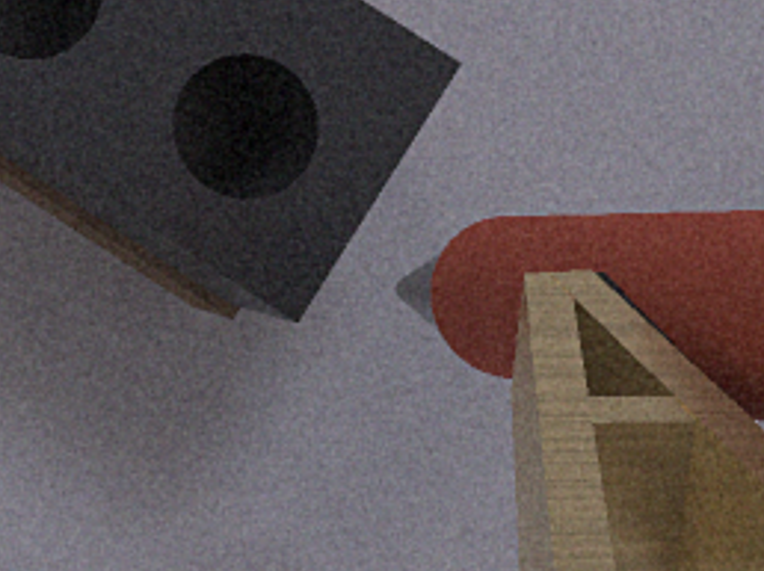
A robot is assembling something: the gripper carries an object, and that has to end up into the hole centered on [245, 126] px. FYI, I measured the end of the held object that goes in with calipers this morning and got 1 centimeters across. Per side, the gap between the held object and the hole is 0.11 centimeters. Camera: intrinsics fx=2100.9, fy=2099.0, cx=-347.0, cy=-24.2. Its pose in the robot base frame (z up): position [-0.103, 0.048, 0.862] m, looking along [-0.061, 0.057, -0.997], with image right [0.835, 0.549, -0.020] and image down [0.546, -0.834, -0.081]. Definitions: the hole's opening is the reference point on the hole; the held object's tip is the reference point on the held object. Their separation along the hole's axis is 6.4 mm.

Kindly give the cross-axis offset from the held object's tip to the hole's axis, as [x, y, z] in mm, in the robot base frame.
[-16.4, 4.9, 0.0]
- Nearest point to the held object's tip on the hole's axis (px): (266, 125)
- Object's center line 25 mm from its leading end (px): (536, 298)
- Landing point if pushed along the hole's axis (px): (382, 284)
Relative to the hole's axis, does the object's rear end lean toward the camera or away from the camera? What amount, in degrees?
1° away
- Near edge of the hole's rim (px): (172, 119)
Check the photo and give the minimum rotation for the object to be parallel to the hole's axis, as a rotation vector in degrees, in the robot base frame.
[2, 1, 0]
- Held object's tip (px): (408, 289)
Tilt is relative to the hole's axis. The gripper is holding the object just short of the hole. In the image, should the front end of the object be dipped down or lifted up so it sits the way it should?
up
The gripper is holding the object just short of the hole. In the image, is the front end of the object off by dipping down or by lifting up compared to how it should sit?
down
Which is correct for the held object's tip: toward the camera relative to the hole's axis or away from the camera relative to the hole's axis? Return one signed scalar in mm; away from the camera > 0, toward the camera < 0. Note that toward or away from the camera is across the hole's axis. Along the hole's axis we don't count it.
12
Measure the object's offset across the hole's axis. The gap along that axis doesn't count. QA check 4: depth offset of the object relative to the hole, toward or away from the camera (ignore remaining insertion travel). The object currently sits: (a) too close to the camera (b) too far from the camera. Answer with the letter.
b
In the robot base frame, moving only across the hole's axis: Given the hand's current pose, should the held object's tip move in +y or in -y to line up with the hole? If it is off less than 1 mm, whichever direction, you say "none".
+y
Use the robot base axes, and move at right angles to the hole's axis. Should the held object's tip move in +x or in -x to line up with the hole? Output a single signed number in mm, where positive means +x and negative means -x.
-16
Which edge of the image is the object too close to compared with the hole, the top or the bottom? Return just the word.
bottom
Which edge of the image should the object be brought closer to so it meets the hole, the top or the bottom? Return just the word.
top
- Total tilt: 3°
